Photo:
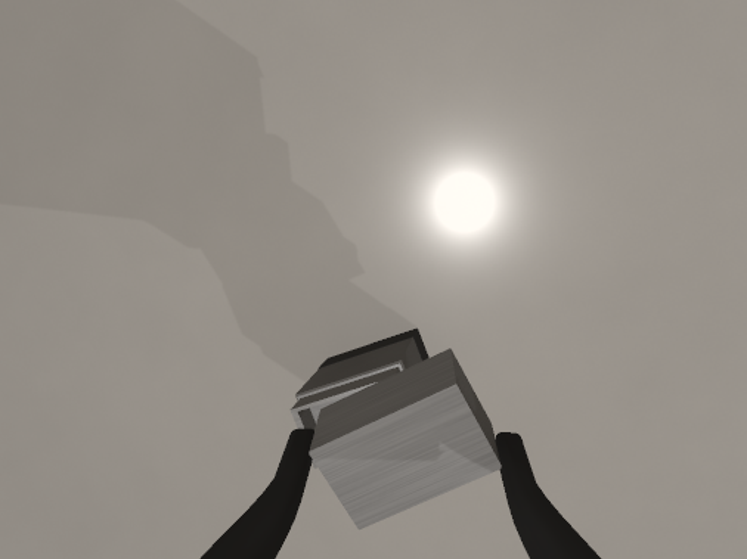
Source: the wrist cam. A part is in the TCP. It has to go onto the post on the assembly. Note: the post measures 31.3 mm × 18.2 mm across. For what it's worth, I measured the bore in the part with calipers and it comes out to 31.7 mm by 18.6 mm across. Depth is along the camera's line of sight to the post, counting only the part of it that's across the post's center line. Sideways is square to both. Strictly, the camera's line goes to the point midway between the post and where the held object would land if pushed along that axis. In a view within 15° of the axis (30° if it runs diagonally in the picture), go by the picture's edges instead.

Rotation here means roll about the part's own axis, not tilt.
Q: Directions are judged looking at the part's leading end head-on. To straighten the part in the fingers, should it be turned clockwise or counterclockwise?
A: Counterclockwise

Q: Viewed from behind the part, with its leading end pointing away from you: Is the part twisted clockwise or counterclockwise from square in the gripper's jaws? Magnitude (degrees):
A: Counterclockwise, 28.4 degrees

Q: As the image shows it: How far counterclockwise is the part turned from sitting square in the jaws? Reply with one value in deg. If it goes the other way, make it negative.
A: +28.4

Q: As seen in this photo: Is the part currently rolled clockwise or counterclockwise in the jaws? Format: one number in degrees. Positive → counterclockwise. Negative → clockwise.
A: +28.4

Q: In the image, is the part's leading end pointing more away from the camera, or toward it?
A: Away
